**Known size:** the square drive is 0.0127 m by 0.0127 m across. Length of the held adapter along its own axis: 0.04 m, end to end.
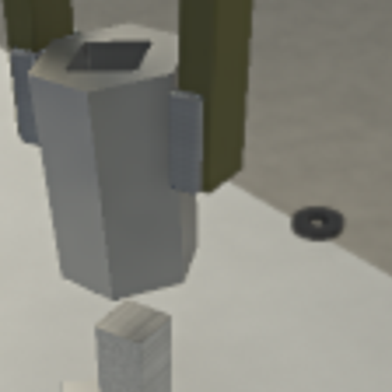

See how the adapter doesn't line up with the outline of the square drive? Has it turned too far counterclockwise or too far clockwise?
counterclockwise
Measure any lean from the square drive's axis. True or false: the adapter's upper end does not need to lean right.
false
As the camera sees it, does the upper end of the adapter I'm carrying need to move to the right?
Yes
